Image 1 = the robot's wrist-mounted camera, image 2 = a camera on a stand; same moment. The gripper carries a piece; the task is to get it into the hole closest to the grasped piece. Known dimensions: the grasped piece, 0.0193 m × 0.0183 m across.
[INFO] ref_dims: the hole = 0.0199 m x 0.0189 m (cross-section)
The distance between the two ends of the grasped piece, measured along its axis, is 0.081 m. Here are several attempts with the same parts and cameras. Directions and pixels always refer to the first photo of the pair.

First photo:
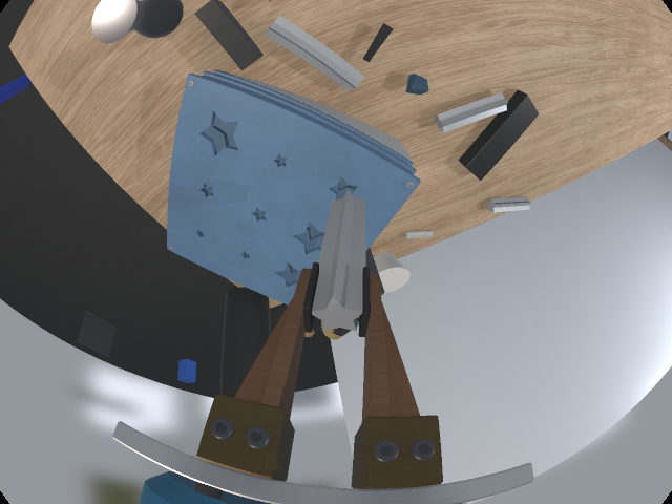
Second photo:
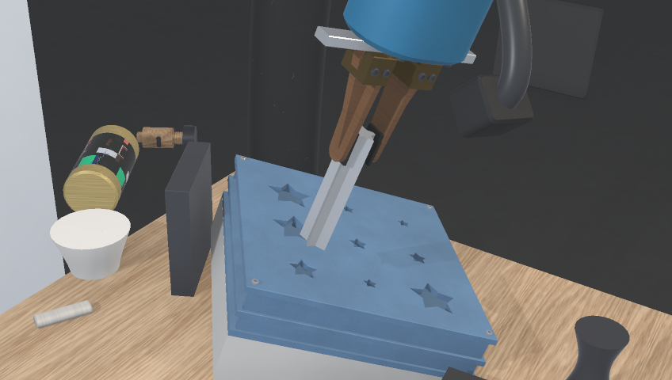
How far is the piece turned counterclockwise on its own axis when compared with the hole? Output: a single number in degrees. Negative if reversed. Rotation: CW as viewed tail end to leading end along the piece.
-1
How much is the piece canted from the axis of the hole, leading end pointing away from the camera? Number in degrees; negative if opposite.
3
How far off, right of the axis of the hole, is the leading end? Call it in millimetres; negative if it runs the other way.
5
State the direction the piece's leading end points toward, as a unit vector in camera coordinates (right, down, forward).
[0.09, -0.61, 0.79]

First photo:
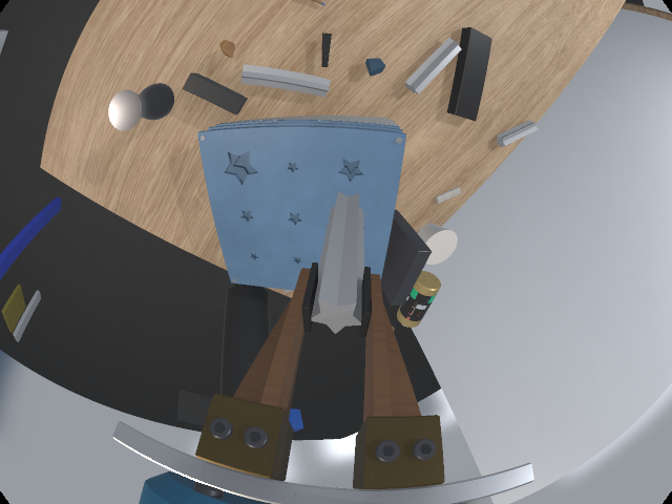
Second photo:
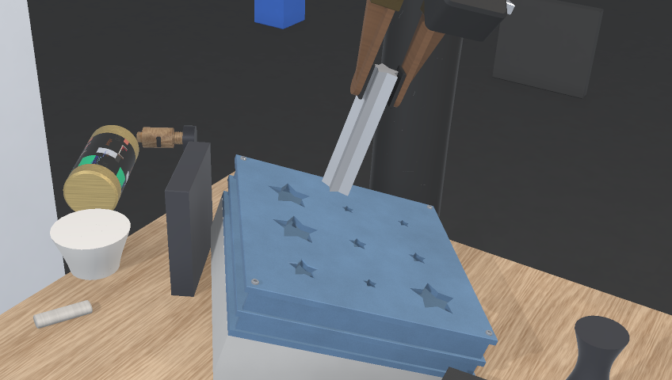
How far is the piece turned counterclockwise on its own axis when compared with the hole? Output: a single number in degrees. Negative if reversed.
0
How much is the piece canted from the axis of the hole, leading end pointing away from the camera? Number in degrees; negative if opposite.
0
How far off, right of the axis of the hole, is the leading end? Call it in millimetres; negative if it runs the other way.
0
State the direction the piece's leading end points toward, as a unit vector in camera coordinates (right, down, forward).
[0.08, -0.61, 0.79]

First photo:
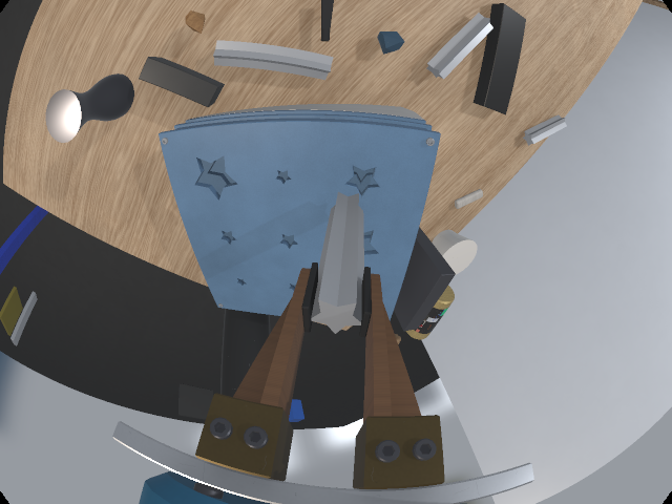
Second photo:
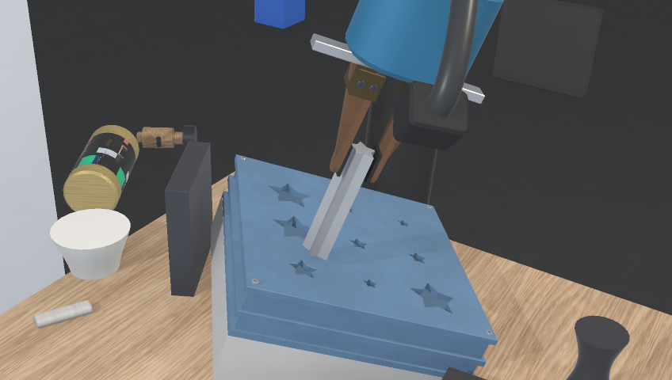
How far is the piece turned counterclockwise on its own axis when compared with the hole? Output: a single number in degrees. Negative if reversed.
0
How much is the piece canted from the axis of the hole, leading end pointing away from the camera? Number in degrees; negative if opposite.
3
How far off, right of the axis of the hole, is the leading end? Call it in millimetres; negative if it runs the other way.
-9
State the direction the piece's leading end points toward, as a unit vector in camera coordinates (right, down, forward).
[0.08, -0.61, 0.79]

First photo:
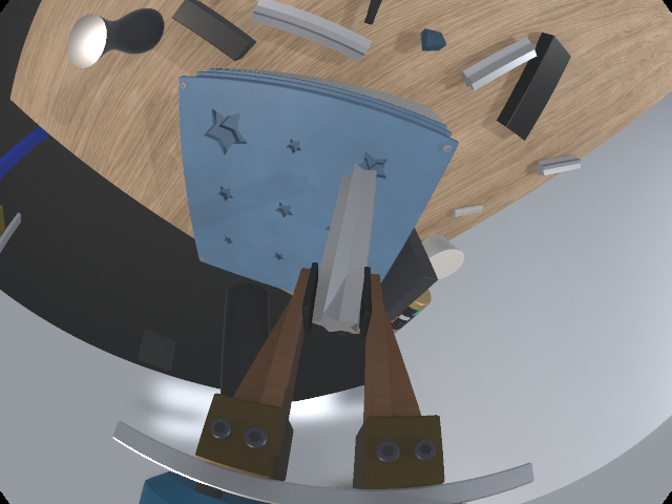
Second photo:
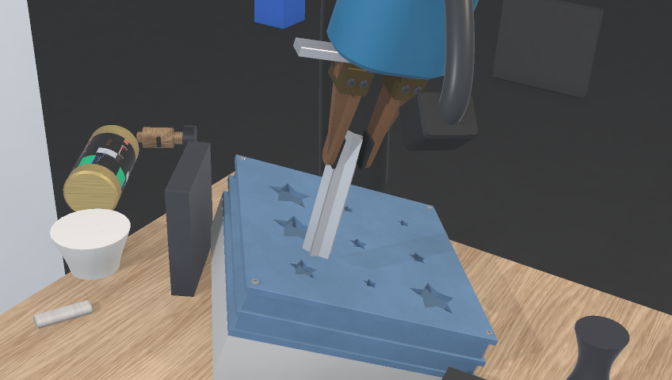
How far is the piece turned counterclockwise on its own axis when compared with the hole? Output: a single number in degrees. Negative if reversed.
-2
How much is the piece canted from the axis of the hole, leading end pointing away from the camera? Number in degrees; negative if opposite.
-11
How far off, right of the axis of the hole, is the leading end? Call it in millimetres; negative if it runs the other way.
-5
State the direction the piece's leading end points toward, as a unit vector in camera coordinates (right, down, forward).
[0.17, -0.81, 0.56]

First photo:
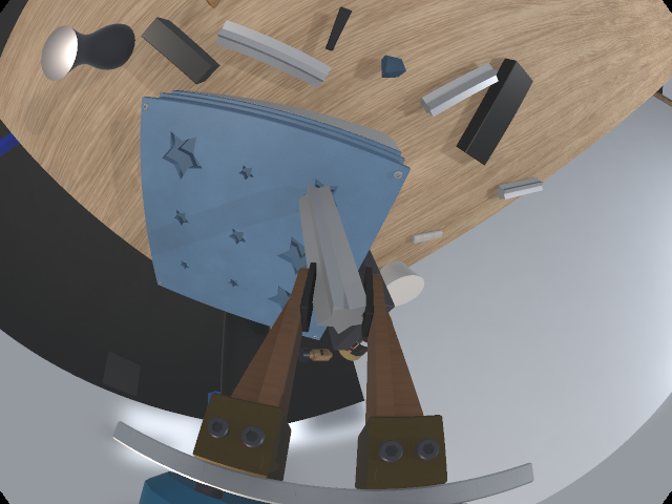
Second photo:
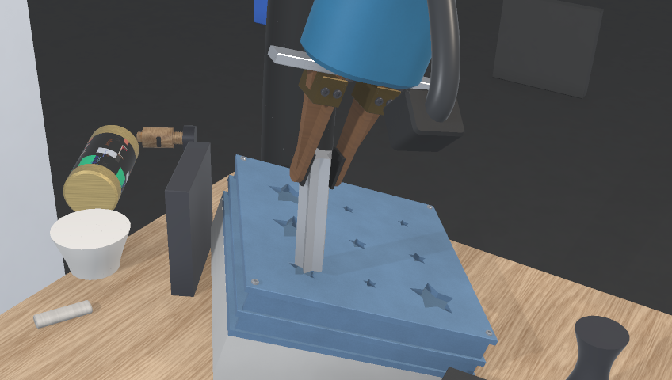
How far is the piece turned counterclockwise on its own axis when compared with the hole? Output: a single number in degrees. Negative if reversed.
6
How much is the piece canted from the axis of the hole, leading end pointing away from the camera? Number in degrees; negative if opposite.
-1
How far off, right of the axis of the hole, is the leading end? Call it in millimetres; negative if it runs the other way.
-3
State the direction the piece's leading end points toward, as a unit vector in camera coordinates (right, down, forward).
[-0.18, -0.67, 0.72]
